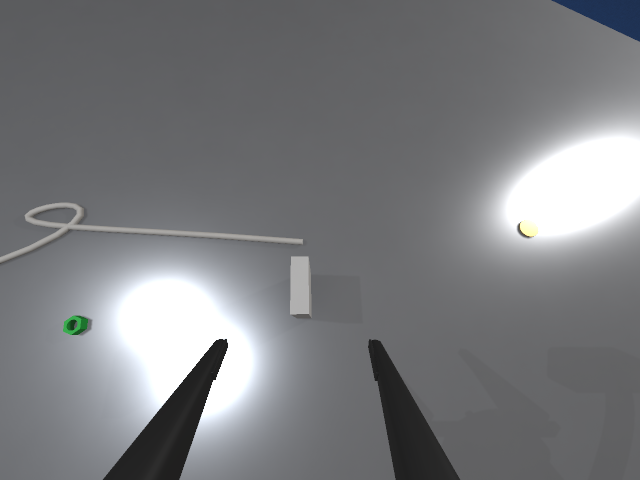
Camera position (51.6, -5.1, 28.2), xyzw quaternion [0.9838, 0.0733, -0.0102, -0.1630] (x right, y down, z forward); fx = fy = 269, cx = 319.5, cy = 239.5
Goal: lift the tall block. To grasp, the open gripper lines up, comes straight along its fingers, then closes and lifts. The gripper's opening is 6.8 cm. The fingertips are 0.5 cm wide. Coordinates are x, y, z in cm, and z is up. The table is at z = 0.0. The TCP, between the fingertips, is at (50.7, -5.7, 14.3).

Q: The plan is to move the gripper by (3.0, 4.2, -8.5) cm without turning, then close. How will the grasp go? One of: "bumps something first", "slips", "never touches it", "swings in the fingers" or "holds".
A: bumps something first

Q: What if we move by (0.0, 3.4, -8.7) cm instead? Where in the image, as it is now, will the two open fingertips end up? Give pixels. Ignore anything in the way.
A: (271, 295) and (353, 295)

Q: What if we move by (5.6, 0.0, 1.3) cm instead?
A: (346, 364) and (504, 364)
